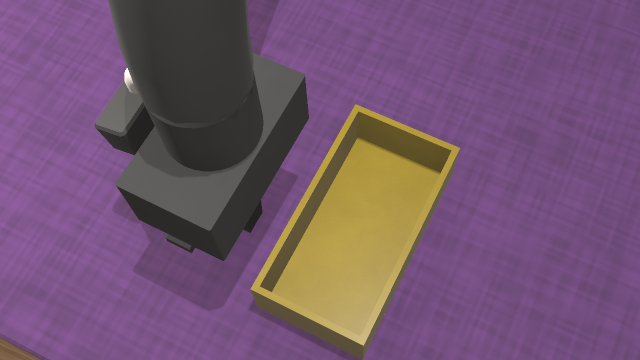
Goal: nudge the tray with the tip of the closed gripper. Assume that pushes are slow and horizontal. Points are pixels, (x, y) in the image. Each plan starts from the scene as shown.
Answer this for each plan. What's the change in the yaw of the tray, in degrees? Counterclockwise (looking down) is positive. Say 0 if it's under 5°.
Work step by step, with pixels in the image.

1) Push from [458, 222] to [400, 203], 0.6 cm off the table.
Center of mass: [358, 230]
Looking along the push, its line passes 3.1 cm right of the center of mass.
Pushing on the right turns it counterclockwise.
Answer: 13

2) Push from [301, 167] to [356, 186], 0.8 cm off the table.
Center of mass: [358, 230]
Looking along the push, its line passes 3.0 cm left of the center of mass.
Pushing on the left turns it clockwise.
Answer: -13

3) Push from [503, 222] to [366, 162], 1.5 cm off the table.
Center of mass: [358, 230]
Looking along the push, its line passes 4.5 cm right of the center of mass.
Pushing on the right turns it counterclockwise.
Answer: 42
